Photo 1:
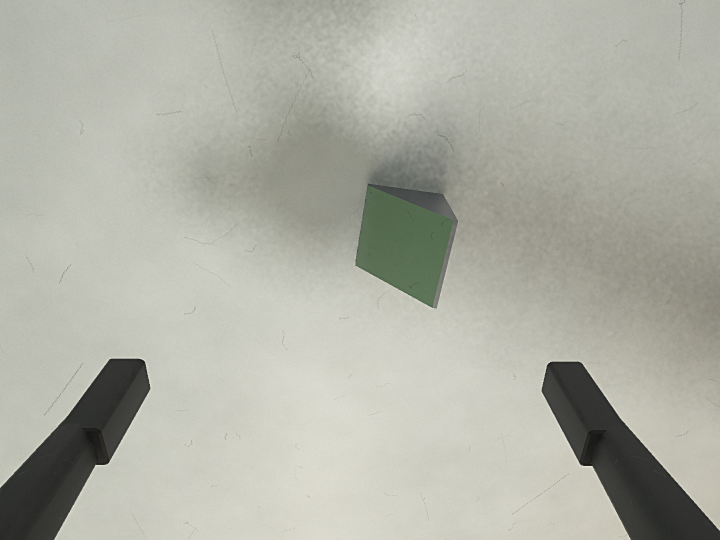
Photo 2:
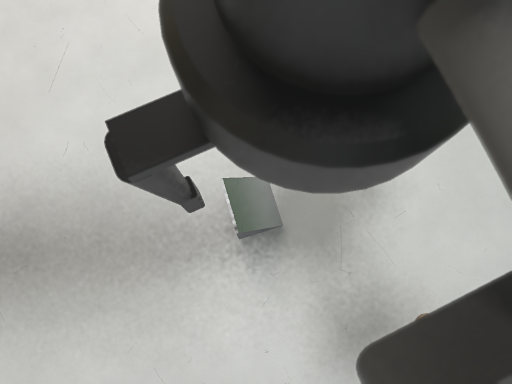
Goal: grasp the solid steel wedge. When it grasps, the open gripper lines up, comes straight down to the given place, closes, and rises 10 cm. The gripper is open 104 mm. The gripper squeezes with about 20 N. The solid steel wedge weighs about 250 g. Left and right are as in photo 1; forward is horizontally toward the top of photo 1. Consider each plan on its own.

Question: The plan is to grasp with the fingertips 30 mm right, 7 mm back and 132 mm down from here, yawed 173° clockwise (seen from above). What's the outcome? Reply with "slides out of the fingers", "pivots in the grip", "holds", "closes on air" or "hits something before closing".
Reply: hits something before closing

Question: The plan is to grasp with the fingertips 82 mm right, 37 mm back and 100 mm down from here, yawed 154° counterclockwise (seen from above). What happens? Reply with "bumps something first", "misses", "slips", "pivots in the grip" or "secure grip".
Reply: bumps something first
